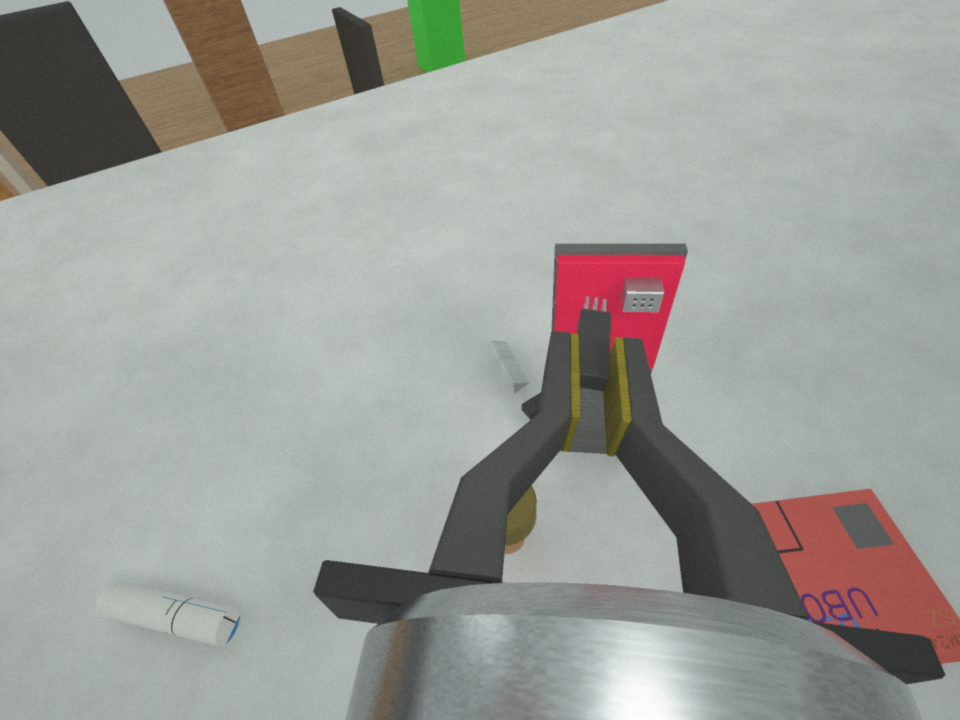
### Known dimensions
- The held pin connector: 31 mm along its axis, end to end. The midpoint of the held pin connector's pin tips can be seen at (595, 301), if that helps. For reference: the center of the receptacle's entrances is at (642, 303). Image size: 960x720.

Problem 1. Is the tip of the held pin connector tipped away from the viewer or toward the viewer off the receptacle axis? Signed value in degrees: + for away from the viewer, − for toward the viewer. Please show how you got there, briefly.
Tip at (595, 301)
30 mm back along its center line: (589, 378)
If it were straight, that would be at (599, 380)
The difference has a component of 1.9 px toward the viewer
At about 2.37 px/mm, that's 1.9 / 2.37 = 0.8 mm
Its rear end leans asin(0.8 / 30) = 2° that way, so its tip points away from the viewer
Answer: 2
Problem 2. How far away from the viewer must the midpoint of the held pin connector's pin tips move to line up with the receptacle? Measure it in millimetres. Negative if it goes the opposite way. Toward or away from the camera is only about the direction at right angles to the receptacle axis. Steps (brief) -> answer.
Tip at (595, 301), receptacle at (642, 303)
Gap along the axis ≈ 8.0 mm
Pushed straight in, it lands at (594, 284)
Its miss has a component of 25.0 px toward the viewer
Scale that way ≈ 2.35 px/mm
Offset = 25.0 / 2.35 = 10.6 mm
Answer: 10.6
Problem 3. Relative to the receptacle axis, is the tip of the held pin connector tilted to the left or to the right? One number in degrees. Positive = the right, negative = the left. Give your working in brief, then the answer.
Tip at (595, 301)
30 mm back along its center line: (589, 378)
If it were straight, that would be at (599, 380)
The difference has a component of 9.7 px to the left
At about 3.91 px/mm, that's 9.7 / 3.91 = 2.5 mm
Its rear end leans asin(2.5 / 30) = 5° that way, so its tip points to the right
Answer: 5
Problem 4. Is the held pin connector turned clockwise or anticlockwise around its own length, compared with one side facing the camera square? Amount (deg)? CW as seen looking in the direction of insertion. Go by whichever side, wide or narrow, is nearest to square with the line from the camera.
clockwise, 8°
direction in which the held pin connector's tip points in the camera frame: [0.20, -0.75, 0.63]
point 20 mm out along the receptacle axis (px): (649, 349)
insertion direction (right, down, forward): [0.12, -0.76, 0.64]
